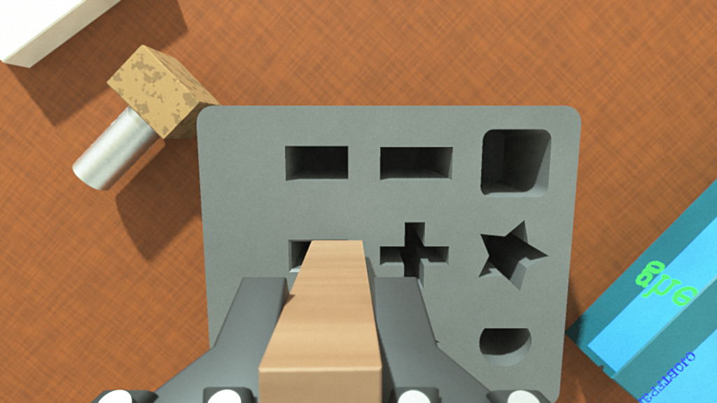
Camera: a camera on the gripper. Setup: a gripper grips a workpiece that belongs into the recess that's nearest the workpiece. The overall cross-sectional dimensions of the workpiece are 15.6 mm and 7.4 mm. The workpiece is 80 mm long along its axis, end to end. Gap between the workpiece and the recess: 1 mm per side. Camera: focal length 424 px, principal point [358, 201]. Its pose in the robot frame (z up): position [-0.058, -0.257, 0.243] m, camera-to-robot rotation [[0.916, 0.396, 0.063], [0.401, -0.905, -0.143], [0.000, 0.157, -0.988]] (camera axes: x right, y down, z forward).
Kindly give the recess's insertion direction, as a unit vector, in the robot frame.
[0.00, 0.00, -1.00]
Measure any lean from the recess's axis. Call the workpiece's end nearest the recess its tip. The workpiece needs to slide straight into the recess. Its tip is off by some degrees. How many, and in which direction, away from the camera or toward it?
3 degrees, away from the camera.
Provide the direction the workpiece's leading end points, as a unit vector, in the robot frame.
[0.00, -0.05, -1.00]
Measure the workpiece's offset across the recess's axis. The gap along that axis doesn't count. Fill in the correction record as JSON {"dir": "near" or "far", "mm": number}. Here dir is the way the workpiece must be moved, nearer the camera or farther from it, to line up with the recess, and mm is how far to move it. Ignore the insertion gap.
{"dir": "far", "mm": 3.9}
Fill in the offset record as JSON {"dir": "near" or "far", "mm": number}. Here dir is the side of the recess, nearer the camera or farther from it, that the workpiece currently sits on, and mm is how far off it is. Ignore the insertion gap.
{"dir": "near", "mm": 3.9}
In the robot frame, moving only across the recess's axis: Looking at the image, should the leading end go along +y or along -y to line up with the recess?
-y
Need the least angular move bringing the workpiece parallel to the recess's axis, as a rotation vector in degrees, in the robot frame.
[3, 0, 0]
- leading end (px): [337, 251]
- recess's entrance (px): [318, 255]
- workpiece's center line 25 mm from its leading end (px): [334, 274]
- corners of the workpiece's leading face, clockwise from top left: [312, 240], [362, 240], [362, 263], [312, 263]
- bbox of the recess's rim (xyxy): [290, 241, 345, 269]
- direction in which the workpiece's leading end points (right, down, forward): [-0.02, -0.11, 0.99]
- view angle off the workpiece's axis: 13°
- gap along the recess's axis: 0.36 cm
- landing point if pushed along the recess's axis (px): [337, 248]
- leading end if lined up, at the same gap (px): [317, 259]
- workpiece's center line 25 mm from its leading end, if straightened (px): [332, 278]
